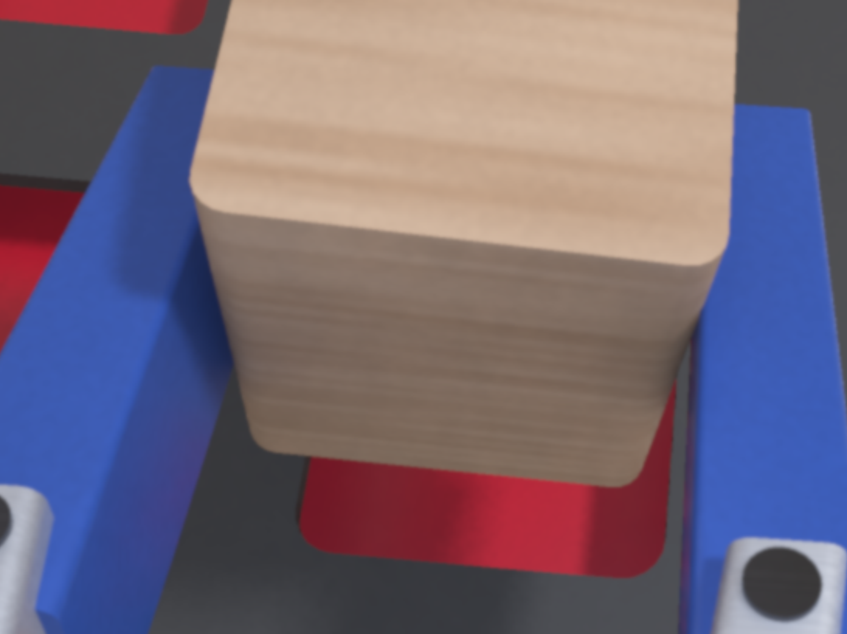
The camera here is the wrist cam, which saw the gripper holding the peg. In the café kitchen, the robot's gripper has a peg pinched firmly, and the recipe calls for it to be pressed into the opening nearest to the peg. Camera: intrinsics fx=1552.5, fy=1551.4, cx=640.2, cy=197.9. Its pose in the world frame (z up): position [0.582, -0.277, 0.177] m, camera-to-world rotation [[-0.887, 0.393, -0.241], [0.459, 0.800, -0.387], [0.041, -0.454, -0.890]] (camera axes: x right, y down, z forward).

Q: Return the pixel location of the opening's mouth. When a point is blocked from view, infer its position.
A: (498, 388)
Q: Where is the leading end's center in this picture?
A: (468, 292)
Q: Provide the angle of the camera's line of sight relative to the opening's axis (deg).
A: 20°
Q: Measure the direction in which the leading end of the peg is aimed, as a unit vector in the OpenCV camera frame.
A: [-0.13, 0.49, 0.86]
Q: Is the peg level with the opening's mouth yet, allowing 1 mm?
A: No
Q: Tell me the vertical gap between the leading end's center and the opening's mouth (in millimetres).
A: 25 mm
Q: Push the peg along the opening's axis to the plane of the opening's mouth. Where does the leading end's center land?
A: (481, 386)
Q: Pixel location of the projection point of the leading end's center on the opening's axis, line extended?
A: (487, 294)
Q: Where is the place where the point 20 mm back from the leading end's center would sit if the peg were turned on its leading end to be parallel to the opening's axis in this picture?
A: (453, 191)
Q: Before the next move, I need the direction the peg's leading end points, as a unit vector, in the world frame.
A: [0.10, 0.00, -1.00]
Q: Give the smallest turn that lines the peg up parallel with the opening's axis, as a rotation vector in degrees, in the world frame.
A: [0, 6, 0]
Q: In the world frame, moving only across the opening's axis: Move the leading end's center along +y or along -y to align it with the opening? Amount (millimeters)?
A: +y, 1 mm
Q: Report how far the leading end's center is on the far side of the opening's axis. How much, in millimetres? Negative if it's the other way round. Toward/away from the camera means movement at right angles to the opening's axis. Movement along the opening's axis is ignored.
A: 0
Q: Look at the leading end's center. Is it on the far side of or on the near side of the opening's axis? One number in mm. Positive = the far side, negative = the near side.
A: 0
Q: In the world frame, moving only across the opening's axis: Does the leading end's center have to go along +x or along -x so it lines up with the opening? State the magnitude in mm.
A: -x, 1 mm
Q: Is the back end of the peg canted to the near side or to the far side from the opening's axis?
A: Far side
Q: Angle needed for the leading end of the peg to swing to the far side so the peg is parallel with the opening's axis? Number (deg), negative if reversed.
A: 2
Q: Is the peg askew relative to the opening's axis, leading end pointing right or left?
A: Left
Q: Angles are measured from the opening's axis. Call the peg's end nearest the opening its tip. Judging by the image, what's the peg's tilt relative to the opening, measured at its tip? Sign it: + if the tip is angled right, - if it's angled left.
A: -5°
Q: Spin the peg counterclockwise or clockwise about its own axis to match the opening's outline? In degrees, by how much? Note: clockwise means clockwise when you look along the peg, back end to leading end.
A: Clockwise, 1°
